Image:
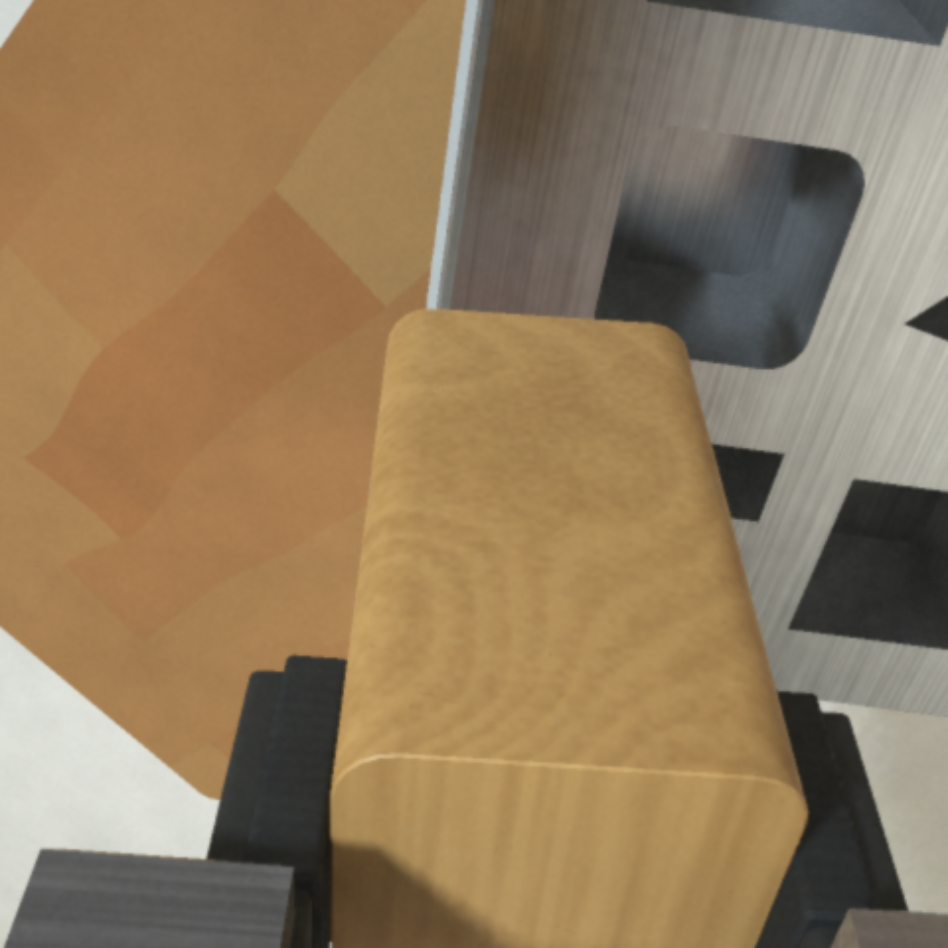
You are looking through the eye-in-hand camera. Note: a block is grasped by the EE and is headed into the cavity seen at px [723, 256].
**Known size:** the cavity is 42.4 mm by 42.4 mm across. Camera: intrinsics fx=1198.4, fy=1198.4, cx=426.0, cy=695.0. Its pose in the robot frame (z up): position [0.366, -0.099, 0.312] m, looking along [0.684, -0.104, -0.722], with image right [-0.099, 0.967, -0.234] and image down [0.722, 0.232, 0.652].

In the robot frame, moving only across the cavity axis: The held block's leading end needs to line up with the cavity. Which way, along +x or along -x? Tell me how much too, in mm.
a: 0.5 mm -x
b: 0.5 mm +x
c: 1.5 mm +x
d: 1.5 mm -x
c

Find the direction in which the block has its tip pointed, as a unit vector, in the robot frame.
[0.00, -0.20, -0.98]
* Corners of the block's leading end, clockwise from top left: [388, 304], [695, 325], [641, 571], [380, 554]
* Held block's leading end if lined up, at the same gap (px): [794, 489]
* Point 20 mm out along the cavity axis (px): [738, 304]
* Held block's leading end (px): [525, 449]
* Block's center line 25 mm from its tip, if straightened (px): [527, 558]
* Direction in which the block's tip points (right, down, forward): [0.03, -0.68, 0.73]

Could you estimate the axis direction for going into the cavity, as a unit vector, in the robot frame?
[0.00, -0.18, -0.98]
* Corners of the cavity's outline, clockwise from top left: [639, 120], [877, 156], [796, 374], [586, 345]
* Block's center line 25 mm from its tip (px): [530, 557]
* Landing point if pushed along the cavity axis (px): [521, 223]
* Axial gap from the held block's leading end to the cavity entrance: 77.2 mm

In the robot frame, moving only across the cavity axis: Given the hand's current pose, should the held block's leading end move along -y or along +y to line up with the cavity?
+y

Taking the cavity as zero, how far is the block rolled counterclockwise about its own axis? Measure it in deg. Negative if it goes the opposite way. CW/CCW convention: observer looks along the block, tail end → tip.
+4

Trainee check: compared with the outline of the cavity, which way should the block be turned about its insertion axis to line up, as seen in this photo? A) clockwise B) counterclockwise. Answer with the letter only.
A

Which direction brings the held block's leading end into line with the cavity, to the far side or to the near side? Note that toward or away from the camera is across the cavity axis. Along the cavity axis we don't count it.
Far side

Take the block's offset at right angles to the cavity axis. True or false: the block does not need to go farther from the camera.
False

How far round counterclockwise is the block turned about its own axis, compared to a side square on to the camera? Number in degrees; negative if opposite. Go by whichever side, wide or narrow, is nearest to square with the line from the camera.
-9
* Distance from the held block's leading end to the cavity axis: 38.1 mm
